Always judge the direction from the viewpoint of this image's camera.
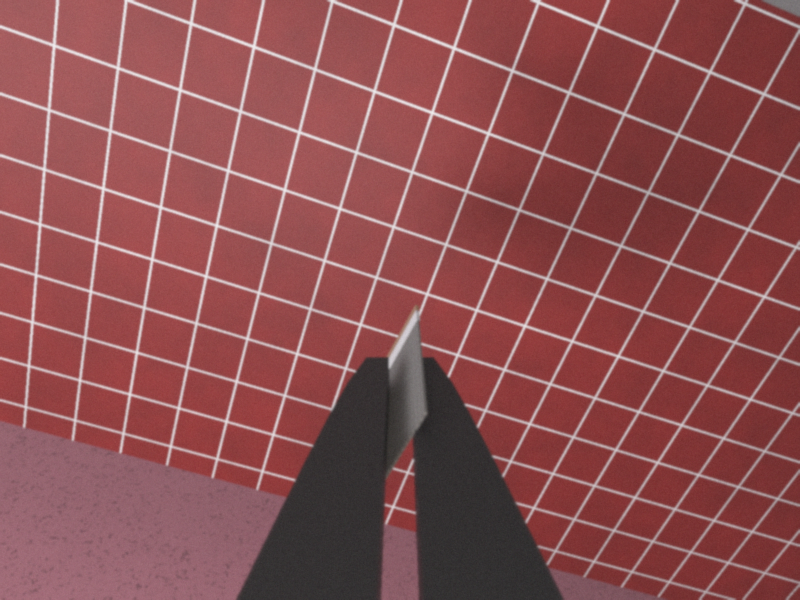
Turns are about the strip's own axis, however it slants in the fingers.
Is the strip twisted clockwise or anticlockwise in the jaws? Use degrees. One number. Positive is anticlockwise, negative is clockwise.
-27
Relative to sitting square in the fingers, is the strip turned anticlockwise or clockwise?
clockwise
